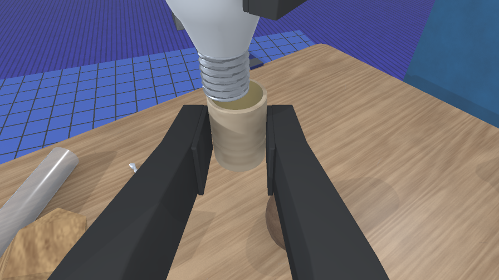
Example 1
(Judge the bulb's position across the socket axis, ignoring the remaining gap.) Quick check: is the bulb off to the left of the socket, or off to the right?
It's off to the left.
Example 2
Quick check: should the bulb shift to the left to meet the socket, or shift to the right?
It should shift to the right.
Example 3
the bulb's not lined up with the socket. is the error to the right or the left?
to the left
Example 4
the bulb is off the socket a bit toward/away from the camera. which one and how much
away, 3.0 mm
